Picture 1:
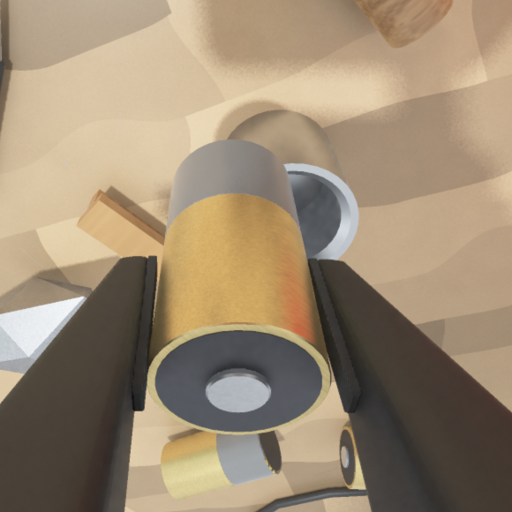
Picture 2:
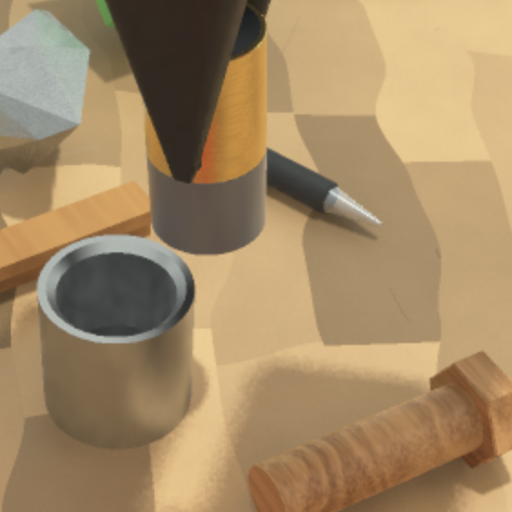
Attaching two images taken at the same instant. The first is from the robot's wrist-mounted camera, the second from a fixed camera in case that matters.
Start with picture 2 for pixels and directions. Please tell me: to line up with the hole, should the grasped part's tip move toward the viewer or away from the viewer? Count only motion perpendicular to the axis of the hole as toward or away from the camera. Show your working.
Picture 2: tip at [208, 218], hole at [116, 287]
Picture 1: tip at [230, 191], hole at [288, 225]
Let g be the gap along the axis, d the offset away from picture 2's camera, and s the offset to the right in picture 2
s ≈ 20.5 mm
In picture 2 it looks 15.3 mm out along the axis: 0.72 g + 0.69 d - 0.03 s = 15.3
In picture 1 it looks -10.7 mm across the axis (right is positive): -1.0 d - 0.03 s = -10.7
Solving: g = 12.4 mm, d = 10.1 mm
Answer: toward
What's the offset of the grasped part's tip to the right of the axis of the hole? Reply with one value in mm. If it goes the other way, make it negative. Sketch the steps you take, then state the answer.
Tip at [208, 218], hole at [116, 287]
Gap along the axis ≈ 12.3 mm
Pushed straight in, it lands at [206, 258]
Its miss has a component of 89.9 px to the right
Scale that way ≈ 4.38 px/mm
Offset = 89.9 / 4.38 = 20.5 mm
Answer: 20.5
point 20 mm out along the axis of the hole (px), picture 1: [298, 274]
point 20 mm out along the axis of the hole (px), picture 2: [115, 220]
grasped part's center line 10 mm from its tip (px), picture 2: [207, 183]
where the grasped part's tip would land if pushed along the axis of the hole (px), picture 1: [230, 166]
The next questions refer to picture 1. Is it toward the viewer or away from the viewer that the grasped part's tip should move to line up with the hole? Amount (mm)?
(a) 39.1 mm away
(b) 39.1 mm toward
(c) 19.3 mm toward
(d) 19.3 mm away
d
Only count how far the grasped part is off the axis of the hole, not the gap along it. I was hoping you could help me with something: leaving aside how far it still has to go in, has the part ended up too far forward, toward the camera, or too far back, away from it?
forward
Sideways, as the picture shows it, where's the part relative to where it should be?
Too far left
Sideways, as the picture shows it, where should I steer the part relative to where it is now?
Further right
